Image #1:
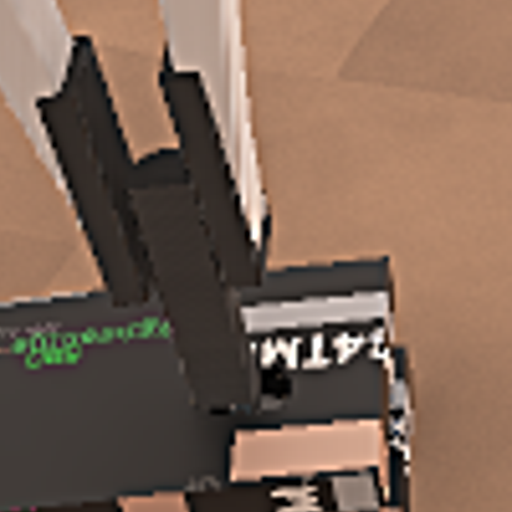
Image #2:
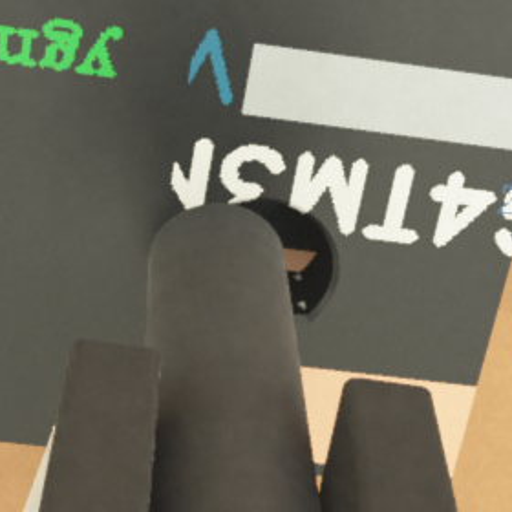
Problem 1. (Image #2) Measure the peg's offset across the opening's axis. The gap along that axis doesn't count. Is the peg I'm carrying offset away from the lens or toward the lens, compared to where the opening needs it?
It's offset toward the lens.

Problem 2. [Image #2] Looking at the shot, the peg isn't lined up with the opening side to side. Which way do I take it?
Right

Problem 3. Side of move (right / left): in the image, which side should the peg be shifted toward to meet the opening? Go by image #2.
Right
